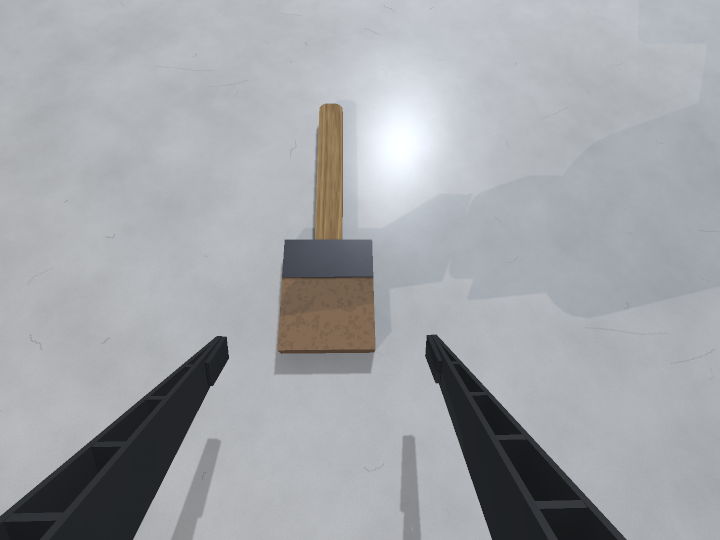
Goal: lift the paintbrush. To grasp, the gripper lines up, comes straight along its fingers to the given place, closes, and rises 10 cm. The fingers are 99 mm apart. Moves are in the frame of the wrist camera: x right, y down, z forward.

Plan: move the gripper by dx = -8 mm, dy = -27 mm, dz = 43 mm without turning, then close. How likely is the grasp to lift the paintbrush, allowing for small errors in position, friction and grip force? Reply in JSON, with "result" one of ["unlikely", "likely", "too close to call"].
{"result": "likely"}
